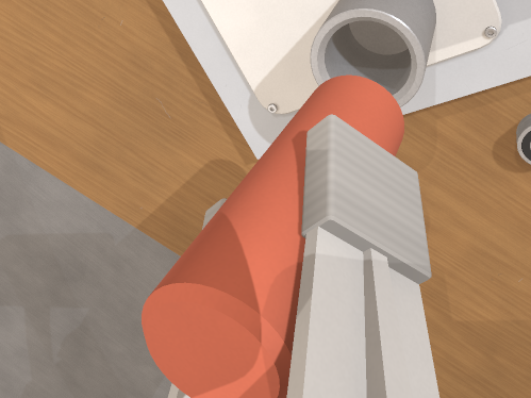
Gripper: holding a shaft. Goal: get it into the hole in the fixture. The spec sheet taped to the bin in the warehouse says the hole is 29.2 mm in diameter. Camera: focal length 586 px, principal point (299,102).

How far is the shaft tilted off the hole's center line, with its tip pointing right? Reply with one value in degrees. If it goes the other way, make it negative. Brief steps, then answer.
Tip at (356,118)
50 mm back along its center line: (292,223)
If it were straight, that would be at (310,233)
The difference has a component of 20.4 px left
At about 4.68 px/mm, that's 20.4 / 4.68 = 4.4 mm
Its rear end leans asin(4.4 / 50) = 5° that way, so its tip points right
So: 5

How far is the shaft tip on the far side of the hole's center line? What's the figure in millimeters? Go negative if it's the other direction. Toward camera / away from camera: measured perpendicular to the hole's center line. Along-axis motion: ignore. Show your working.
Tip at (356,118), hole at (365,64)
Gap along the axis ≈ 31.0 mm
Pushed straight in, it lands at (374,71)
Its miss has a component of 3.6 px away from the camera
Scale that way ≈ 2.72 px/mm
Offset = 3.6 / 2.72 = 1.3 mm
So: 1.3
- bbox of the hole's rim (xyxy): [323, 22, 410, 103]
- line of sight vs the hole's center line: 27°
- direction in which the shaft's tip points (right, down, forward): [0.35, -0.43, 0.83]
